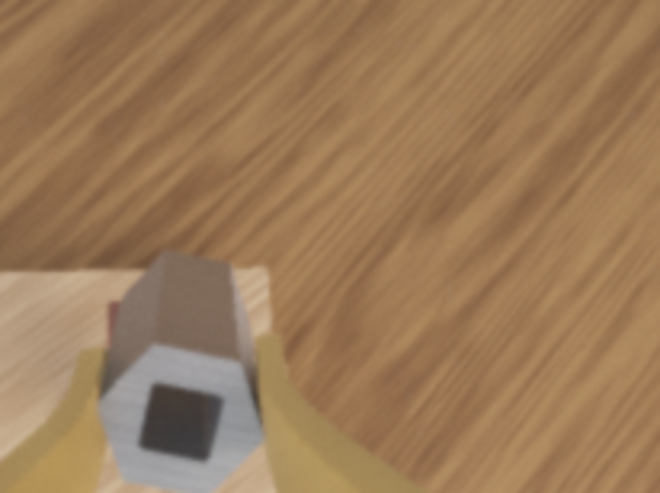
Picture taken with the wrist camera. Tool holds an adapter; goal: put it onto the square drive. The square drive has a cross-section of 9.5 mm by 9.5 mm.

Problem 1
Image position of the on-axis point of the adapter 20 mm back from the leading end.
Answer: (184, 350)
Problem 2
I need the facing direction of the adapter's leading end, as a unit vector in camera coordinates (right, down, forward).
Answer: [0.01, -0.21, 0.98]
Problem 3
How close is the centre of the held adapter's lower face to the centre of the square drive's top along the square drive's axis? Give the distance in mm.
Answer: Unclear when looking along the axis: roughly 0 to 15 mm. A side view would help.
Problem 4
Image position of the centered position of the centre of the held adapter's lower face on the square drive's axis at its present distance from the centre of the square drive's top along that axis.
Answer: (134, 315)
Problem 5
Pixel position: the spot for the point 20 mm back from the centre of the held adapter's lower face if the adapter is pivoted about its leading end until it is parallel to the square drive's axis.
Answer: (193, 282)
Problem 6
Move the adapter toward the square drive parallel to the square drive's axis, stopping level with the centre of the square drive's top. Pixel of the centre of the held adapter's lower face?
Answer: (183, 320)
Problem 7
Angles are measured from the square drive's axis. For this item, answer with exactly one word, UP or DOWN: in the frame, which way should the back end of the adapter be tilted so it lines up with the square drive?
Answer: UP
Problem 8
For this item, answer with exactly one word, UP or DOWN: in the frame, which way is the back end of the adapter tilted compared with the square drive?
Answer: DOWN
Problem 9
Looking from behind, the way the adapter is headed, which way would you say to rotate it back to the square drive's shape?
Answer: Counterclockwise.
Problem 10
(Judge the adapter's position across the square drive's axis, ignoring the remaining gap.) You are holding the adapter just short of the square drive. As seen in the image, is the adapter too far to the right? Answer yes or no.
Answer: Yes
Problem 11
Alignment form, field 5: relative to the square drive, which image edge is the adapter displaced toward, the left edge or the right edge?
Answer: Right edge
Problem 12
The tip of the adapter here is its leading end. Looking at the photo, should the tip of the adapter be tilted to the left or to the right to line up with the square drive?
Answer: To the left.
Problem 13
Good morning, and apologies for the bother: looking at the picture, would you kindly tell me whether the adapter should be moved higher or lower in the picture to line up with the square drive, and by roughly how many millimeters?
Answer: Lower, by 1.2 mm
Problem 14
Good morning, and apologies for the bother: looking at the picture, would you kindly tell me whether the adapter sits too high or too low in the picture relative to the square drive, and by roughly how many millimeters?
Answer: Too high, by 1.2 mm
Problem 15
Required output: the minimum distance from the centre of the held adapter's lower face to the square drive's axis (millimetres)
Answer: 9.2
